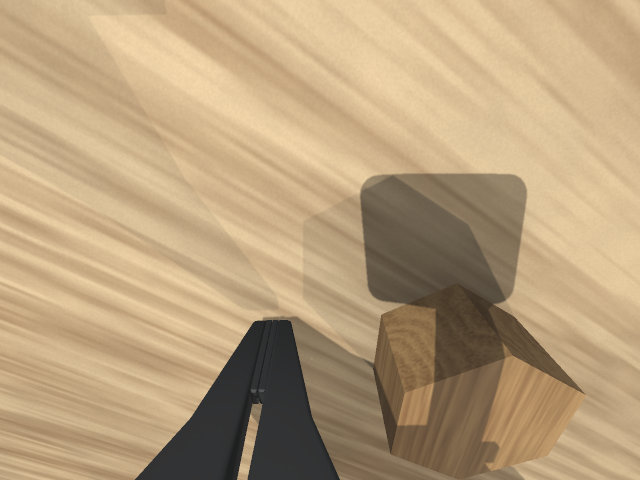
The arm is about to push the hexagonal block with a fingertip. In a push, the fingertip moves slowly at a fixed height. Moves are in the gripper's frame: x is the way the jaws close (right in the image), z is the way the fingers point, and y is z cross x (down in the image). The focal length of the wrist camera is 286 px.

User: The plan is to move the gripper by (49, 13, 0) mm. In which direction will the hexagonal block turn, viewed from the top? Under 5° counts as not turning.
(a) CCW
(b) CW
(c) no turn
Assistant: c

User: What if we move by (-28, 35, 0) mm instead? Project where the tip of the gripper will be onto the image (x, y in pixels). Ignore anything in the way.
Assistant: (214, 390)
